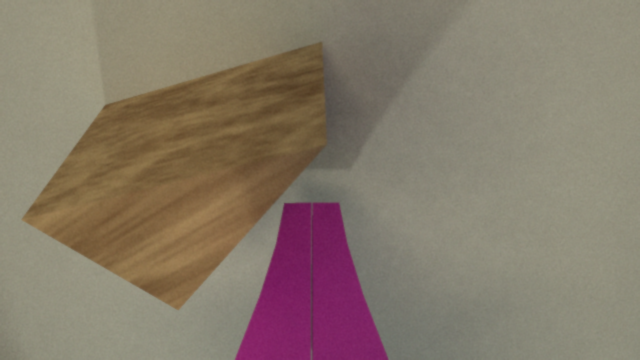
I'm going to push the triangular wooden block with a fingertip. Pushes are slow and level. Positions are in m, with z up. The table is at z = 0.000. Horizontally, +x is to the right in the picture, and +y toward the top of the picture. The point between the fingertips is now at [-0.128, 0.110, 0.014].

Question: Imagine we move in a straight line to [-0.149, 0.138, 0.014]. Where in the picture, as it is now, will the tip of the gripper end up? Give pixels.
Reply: [198, 127]

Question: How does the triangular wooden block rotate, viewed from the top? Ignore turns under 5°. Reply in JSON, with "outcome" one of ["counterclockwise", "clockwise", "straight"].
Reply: {"outcome": "counterclockwise"}

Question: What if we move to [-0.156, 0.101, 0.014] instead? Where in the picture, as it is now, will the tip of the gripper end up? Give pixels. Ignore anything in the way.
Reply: [199, 253]

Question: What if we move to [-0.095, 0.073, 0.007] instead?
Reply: [419, 291]

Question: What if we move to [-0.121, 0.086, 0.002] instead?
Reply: [336, 251]

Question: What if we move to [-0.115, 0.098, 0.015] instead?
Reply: [364, 263]
